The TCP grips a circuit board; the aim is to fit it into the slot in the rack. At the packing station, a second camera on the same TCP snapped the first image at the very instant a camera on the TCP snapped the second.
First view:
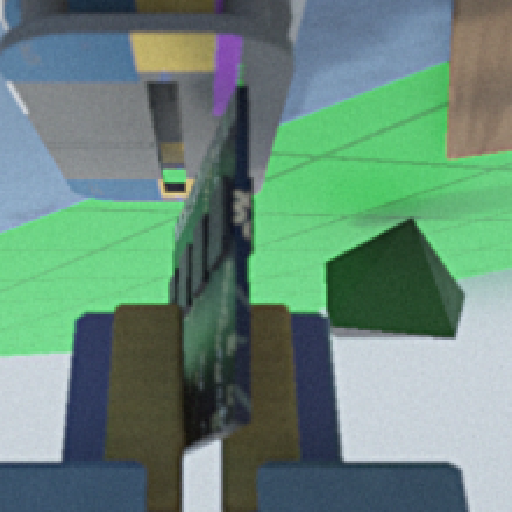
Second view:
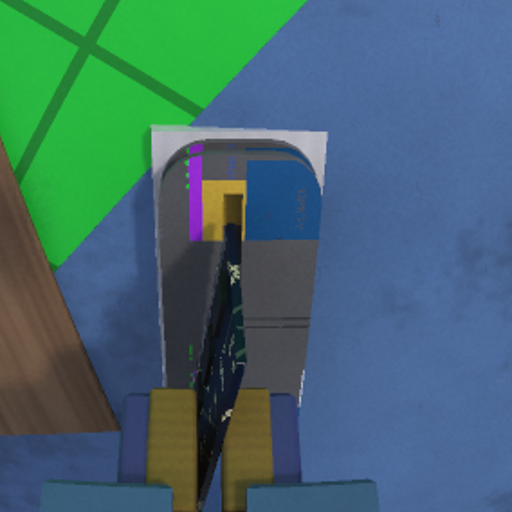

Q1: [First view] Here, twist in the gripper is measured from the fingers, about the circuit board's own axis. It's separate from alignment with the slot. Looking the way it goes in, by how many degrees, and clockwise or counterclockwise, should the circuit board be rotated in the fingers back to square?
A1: It should be rotated 8.7° counterclockwise back to square.

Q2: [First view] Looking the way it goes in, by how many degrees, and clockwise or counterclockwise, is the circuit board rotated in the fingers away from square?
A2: It's rotated 8.7° clockwise away from square.

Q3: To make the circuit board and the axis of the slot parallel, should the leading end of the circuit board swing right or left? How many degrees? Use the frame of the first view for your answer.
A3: Left, 1.2°

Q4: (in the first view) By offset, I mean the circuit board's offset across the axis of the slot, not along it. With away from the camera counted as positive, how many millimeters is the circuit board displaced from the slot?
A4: -1.2 mm

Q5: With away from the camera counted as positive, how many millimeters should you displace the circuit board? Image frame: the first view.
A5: 1.2 mm

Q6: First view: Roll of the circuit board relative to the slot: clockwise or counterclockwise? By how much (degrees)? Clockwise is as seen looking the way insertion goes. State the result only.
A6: Clockwise, 8.6°

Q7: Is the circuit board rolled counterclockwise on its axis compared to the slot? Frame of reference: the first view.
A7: No

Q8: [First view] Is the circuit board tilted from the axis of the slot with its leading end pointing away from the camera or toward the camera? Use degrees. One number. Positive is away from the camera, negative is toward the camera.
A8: 6.3

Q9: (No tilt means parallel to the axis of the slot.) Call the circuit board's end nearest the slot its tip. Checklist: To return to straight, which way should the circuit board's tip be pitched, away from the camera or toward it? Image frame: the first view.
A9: The tip should be pitched 6.3° toward the camera.
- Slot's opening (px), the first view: (170, 148)
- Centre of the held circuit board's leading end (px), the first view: (204, 168)
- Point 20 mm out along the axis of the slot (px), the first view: (168, 293)
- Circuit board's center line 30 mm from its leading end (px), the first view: (199, 398)
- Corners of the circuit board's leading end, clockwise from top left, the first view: (234, 86), (248, 87), (183, 225), (174, 224)
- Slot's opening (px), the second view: (230, 315)
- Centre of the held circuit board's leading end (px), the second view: (208, 328)
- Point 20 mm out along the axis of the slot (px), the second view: (233, 377)
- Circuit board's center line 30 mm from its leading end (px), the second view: (211, 442)
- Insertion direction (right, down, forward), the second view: [0.00, -0.45, 0.89]
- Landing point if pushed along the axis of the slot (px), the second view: (208, 319)
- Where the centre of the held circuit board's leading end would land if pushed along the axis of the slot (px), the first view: (204, 146)
